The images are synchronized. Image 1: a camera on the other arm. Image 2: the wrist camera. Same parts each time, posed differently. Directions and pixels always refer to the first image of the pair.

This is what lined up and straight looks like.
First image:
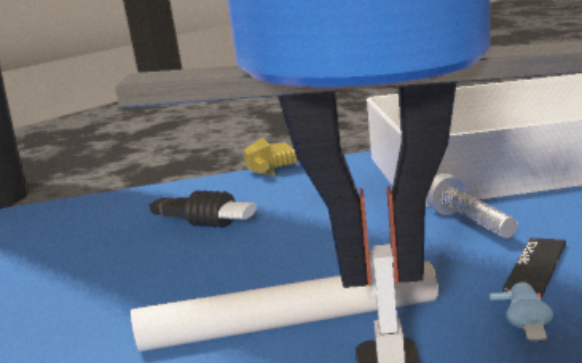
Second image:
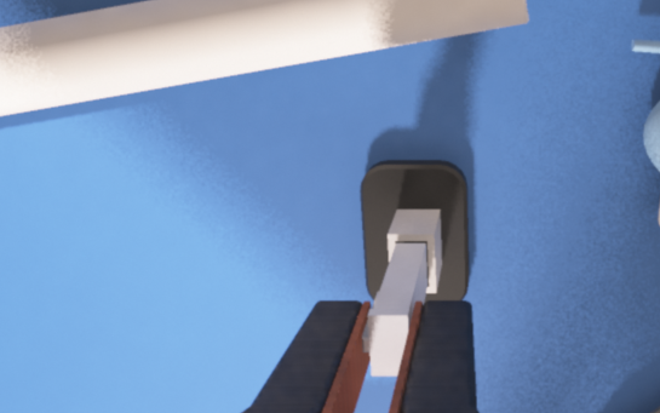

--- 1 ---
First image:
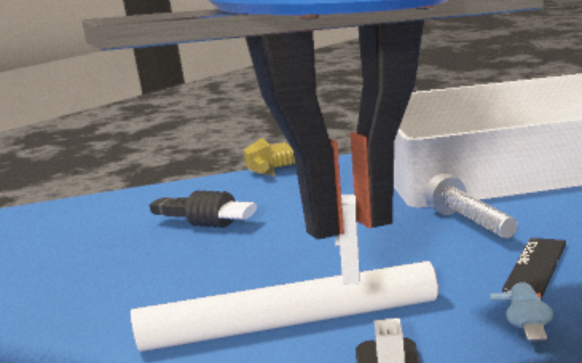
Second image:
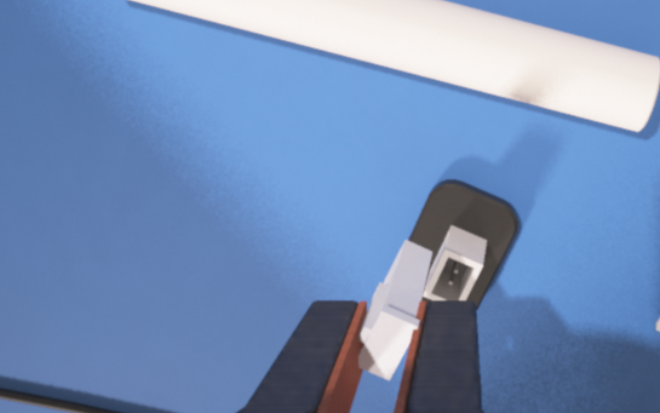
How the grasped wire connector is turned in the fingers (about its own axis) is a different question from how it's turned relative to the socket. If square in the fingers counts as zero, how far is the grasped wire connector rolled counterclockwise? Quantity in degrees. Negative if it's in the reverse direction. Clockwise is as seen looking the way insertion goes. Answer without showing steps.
-27
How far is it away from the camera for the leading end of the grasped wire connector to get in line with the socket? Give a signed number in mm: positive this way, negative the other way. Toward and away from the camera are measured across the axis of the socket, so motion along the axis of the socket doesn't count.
-7.8
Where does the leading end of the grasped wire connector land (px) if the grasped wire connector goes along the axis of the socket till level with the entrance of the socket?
[355, 319]
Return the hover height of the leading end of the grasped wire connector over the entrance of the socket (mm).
15.0

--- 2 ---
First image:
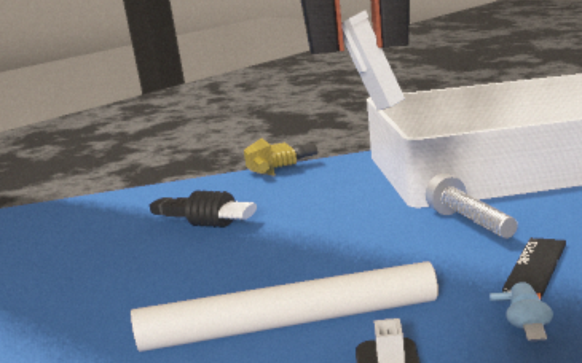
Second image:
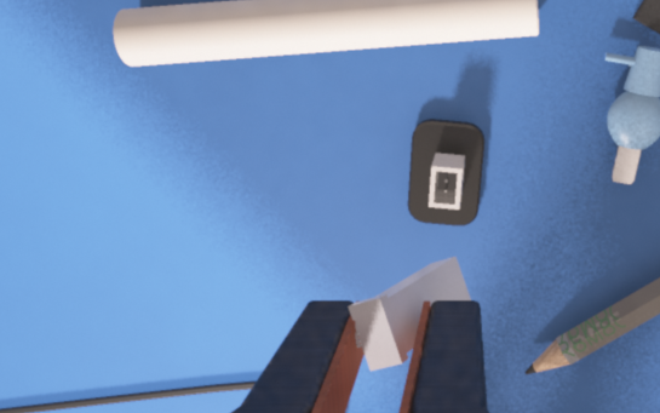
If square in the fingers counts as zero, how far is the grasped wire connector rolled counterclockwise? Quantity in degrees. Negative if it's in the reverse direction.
21
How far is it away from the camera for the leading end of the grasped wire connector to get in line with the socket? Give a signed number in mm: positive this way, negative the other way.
-8.9
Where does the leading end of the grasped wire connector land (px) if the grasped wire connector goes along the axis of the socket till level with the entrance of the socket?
[405, 314]
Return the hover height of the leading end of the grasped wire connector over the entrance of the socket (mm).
70.5

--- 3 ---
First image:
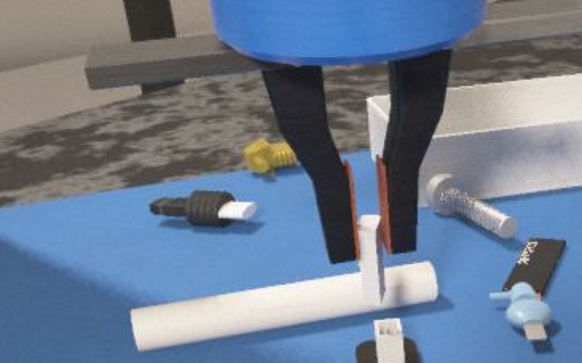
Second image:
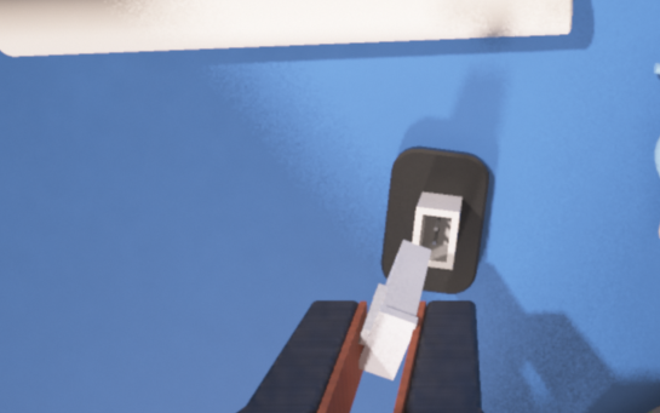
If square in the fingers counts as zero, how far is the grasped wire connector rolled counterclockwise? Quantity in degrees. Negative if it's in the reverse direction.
-22
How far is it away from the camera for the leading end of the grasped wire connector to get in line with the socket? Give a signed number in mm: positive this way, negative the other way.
1.7
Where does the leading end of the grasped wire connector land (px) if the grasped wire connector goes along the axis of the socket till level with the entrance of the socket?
[377, 330]
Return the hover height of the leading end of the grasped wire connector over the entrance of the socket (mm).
11.9
